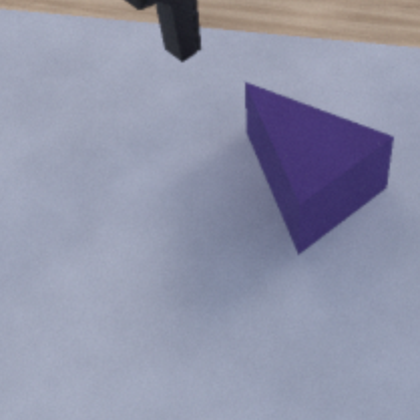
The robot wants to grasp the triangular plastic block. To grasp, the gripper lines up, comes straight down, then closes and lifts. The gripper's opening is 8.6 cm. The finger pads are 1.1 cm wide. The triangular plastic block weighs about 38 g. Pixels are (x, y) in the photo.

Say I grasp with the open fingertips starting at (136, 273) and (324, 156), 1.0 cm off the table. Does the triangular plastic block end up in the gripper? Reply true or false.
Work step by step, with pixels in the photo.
Way in: a finger hits the triangular plastic block at (319, 115).
Answer: false
